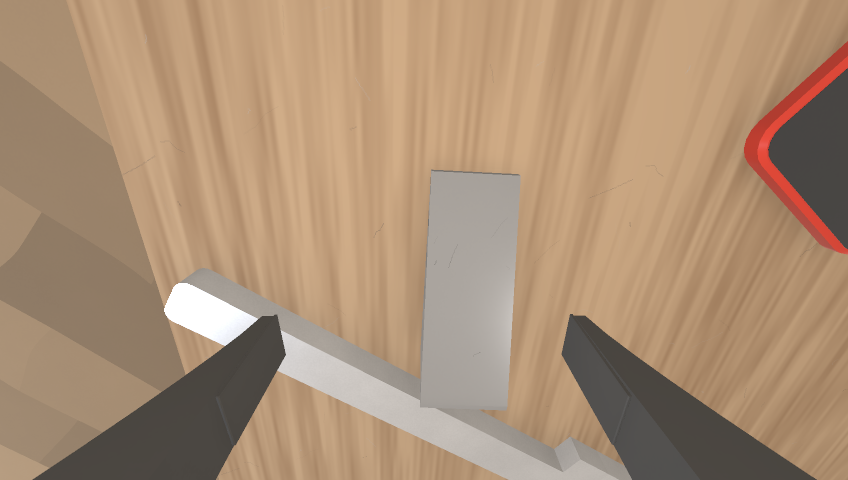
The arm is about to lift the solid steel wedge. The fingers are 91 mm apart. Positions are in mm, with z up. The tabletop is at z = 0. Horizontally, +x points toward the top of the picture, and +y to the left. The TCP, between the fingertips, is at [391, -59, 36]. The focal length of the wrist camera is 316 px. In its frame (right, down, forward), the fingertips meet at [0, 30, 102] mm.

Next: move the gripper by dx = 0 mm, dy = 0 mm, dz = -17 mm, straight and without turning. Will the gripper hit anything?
No.

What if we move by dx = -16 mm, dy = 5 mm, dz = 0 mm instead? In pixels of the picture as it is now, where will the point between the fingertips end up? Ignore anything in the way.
[410, 371]

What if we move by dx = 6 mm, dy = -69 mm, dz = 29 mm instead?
[727, 398]

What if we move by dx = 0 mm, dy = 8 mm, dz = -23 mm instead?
[402, 296]
